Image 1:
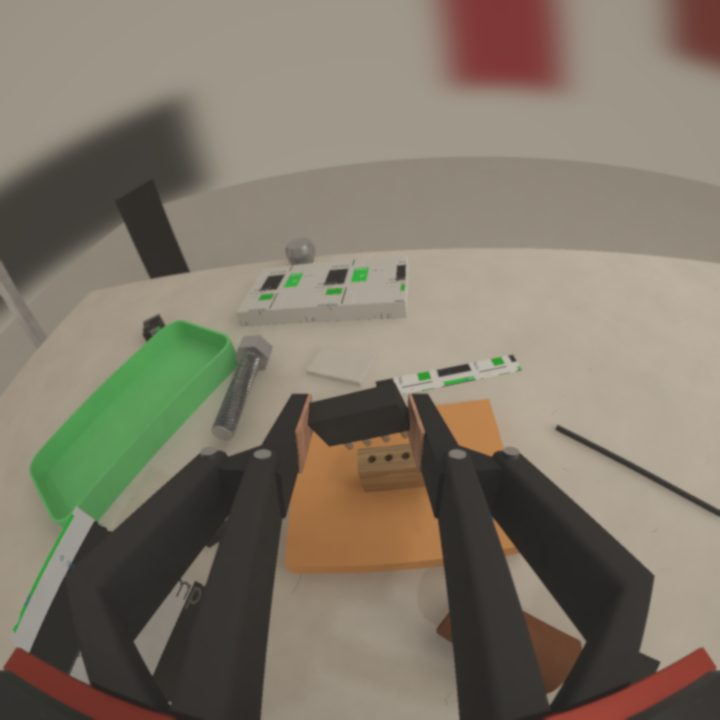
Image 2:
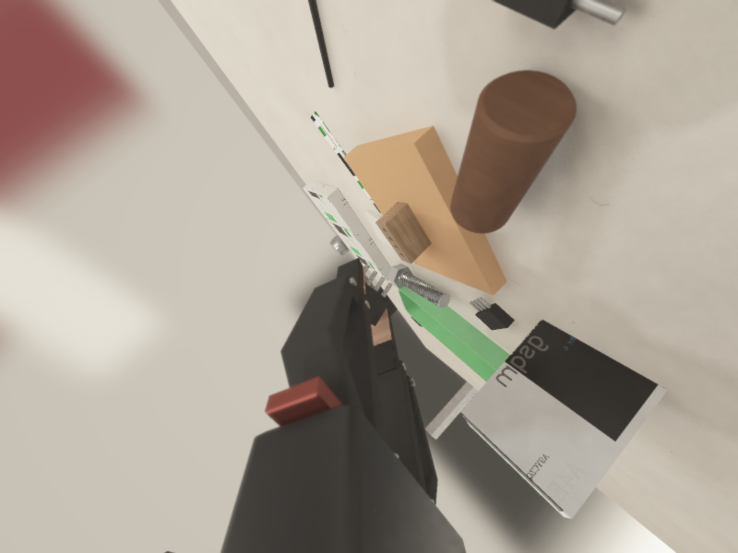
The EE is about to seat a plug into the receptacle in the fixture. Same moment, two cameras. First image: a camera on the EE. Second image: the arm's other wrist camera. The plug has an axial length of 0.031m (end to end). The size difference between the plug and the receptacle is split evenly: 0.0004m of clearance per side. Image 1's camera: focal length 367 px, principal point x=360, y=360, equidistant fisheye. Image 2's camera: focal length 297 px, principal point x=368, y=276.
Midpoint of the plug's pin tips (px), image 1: x=377, y=441
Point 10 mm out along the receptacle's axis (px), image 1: x=395, y=444
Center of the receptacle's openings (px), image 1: x=396, y=456
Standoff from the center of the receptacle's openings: 23 mm
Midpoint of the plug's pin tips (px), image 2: x=379, y=274
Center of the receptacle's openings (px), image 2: x=393, y=243
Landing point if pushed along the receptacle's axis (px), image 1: x=383, y=468

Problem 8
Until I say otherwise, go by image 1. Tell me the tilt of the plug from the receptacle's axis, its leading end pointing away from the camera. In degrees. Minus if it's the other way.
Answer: 6.9

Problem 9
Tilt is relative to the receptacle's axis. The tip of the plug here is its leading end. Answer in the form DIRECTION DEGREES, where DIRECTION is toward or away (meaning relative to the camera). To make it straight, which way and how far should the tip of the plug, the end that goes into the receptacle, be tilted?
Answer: toward 6.9
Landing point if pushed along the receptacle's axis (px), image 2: x=402, y=252
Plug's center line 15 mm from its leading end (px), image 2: x=368, y=293

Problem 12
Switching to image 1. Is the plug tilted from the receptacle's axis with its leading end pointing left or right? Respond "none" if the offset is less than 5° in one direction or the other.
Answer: Right
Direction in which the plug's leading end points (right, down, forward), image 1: [0.34, 0.59, 0.73]
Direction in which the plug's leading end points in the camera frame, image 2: [0.52, -0.84, 0.17]
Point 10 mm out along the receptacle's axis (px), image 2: x=383, y=253
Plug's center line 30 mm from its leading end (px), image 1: x=351, y=405

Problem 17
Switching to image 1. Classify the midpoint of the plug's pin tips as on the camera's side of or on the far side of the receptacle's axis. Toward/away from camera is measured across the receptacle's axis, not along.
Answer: Camera's side

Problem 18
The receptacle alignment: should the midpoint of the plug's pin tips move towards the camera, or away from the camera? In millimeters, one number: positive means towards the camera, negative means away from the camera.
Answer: -5
